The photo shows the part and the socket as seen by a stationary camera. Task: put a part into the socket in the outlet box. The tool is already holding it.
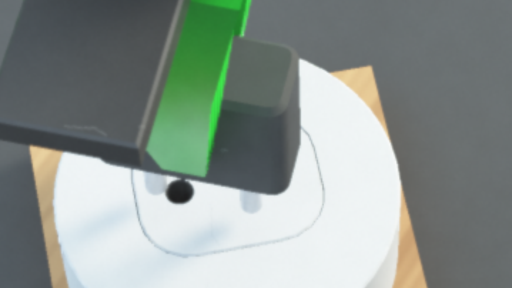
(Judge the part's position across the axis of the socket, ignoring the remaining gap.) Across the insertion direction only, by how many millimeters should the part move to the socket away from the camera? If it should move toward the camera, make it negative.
+5 mm
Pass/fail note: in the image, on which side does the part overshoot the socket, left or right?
Left
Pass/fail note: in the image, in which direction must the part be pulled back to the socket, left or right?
Right
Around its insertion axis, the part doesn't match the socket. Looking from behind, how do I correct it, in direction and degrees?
Counter-clockwise by 24°
